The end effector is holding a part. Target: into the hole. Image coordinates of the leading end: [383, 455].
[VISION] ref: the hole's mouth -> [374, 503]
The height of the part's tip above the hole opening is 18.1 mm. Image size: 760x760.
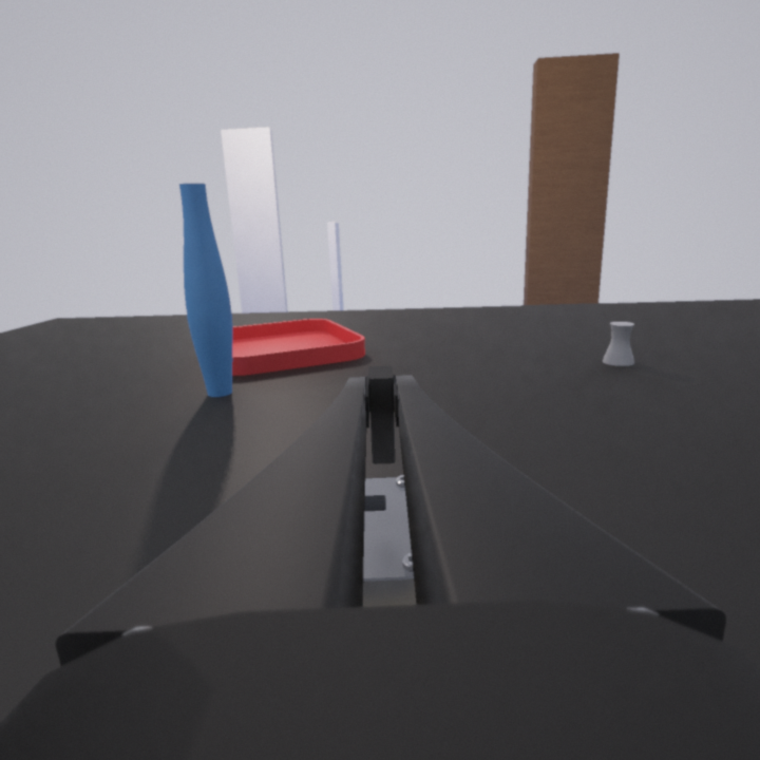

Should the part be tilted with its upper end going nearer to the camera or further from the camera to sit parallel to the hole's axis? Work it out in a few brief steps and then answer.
Leading end at [383, 455]
20 mm back along its center line: [381, 400]
If it were straight, that would be at [381, 398]
The difference has a component of 2.2 px nearer to the camera
At about 1.02 px/mm, that's 2.2 / 1.02 = 2.2 mm
Its upper end leans asin(2.2 / 20) = 6° that way, so its leading end points further from the camera
Answer: Further

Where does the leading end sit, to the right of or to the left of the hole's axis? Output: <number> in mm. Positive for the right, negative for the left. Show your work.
Leading end at [383, 455], hole at [374, 503]
Gap along the axis ≈ 18.1 mm
Pushed straight in, it lands at [385, 504]
Its miss has a component of 10.7 px to the right
Scale that way ≈ 2.92 px/mm
Offset = 10.7 / 2.92 = 3.7 mm
Answer: 3.7

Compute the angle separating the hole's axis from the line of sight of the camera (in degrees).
60

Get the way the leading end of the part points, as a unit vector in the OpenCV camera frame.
[0.03, 0.92, 0.39]

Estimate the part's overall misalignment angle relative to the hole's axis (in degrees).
6
